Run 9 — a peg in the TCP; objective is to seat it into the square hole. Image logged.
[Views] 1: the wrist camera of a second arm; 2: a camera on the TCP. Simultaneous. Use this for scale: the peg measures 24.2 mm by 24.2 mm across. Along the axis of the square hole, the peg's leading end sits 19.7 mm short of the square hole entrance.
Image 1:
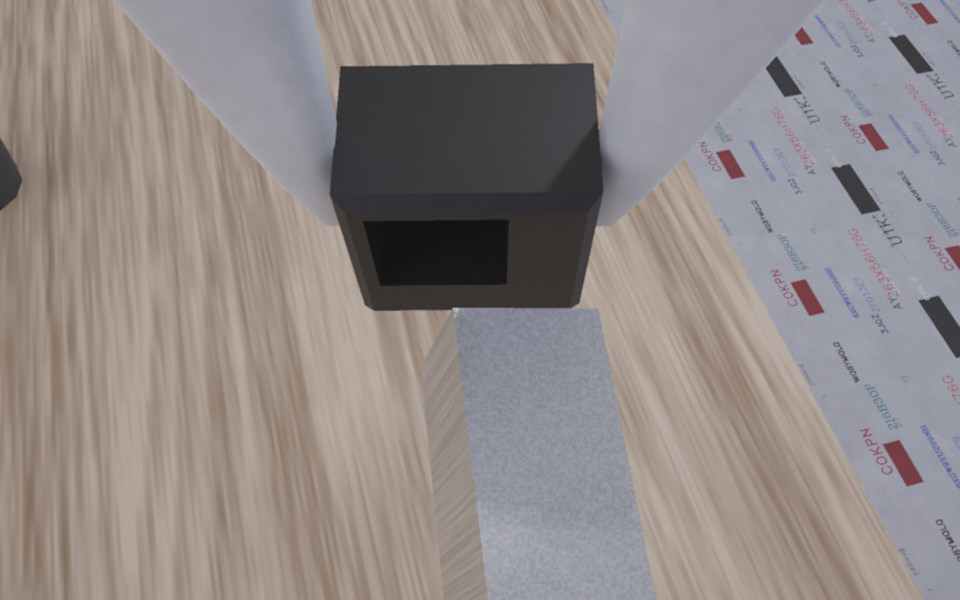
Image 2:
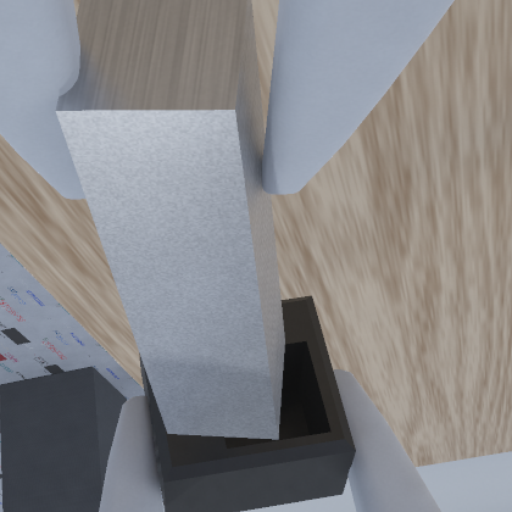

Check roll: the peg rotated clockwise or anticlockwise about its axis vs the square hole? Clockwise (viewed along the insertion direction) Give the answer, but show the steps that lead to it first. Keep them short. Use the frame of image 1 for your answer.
Across its tip, its midline runs from (435, 339) to (571, 338)
Matched to the square hole, that would run from (433, 347) to (576, 330)
So it's rolled about 16° clockwise
Final answer: Clockwise

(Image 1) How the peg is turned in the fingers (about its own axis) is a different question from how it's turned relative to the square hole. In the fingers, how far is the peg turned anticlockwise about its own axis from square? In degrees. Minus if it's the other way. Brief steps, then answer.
Across its tip, its midline runs from (435, 339) to (571, 338)
Square in the fingers, that would run from (434, 343) to (574, 335)
So it's rolled about 7° clockwise
Final answer: -7

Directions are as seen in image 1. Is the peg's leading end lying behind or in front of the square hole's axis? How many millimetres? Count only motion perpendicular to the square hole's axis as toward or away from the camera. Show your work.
Image 1: tip at (505, 339), square hole at (439, 255)
Image 2: tip at (227, 386), square hole at (267, 393)
Let g be the gap along the axis, d the offset away from image 1's camera, and s the offset to the right in image 1
s ≈ 11.6 mm
In image 1 it looks 14.0 mm out along the axis: 0.88 g + 0.47 d - 0.02 s = 14.0
In image 2 it looks 0.3 mm out along the axis: 0.46 g + 0.85 d - 0.26 s = 0.3
Solving: g = 19.8 mm, d = -6.8 mm
Final answer: In front, 6.8 mm

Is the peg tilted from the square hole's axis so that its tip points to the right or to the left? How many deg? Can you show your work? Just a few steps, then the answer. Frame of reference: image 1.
Tip at (505, 339)
30 mm back along its center line: (531, 517)
If it were straight, that would be at (508, 518)
The difference has a component of 22.9 px to the right
At about 6.48 px/mm, that's 22.9 / 6.48 = 3.5 mm
Its back end leans asin(3.5 / 30) = 7° that way, so its tip points to the left
Final answer: Left, 7°
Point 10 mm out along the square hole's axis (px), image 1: (439, 303)
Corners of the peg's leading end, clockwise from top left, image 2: (179, 337), (285, 340), (278, 439), (167, 433)
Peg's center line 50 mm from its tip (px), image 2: (201, 264)
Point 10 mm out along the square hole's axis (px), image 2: (270, 373)
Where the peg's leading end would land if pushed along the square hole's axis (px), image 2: (225, 424)
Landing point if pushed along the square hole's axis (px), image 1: (503, 237)
